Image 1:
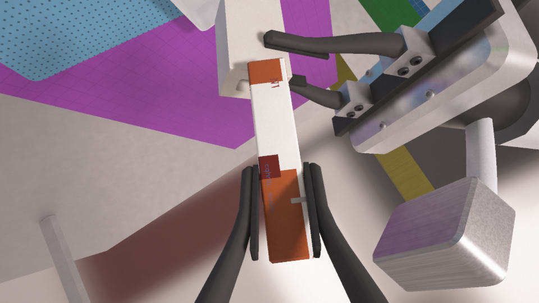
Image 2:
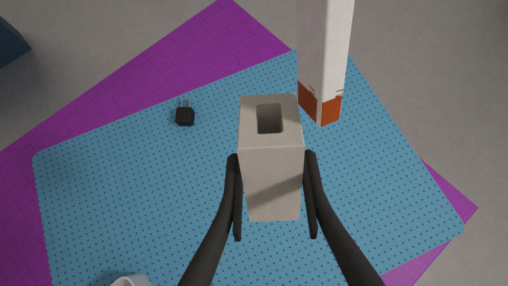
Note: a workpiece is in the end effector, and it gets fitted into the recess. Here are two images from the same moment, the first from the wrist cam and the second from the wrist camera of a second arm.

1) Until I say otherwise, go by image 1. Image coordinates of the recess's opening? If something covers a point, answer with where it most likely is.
(254, 86)
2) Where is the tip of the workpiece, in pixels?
(265, 64)
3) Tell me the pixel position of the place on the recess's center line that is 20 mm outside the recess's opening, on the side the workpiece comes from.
(259, 127)
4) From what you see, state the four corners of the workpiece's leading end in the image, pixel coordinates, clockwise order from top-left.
(249, 61), (282, 57), (281, 66), (250, 70)
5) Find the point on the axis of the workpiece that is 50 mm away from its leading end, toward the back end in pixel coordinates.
(282, 189)
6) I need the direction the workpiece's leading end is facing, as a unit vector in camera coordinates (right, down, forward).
[-0.12, -0.95, 0.29]
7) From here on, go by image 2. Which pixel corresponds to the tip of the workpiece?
(317, 112)
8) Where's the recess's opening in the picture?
(269, 117)
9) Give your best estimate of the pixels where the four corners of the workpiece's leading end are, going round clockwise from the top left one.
(300, 104), (315, 99), (336, 120), (320, 127)
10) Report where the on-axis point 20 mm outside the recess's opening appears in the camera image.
(266, 63)
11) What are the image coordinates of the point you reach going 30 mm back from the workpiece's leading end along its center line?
(322, 22)
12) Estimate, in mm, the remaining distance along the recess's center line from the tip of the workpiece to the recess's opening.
1 mm
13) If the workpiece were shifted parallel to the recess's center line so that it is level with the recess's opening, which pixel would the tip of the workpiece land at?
(317, 113)
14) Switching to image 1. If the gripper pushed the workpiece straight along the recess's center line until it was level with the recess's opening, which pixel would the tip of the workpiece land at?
(265, 63)
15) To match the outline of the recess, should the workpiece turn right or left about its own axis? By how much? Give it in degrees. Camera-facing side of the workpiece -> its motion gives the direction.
Right, 23°
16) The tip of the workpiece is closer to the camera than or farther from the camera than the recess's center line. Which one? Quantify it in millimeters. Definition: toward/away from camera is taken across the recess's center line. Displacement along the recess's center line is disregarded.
Closer, 15 mm
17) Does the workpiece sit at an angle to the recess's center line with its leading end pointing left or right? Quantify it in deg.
0°
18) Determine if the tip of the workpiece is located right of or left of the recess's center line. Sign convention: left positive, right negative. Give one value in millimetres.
-6
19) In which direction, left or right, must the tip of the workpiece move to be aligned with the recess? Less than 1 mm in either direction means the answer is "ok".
Left
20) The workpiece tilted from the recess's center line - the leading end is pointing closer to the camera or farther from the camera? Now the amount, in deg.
Closer, 4°
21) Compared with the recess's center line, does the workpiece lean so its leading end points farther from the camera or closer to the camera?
Closer
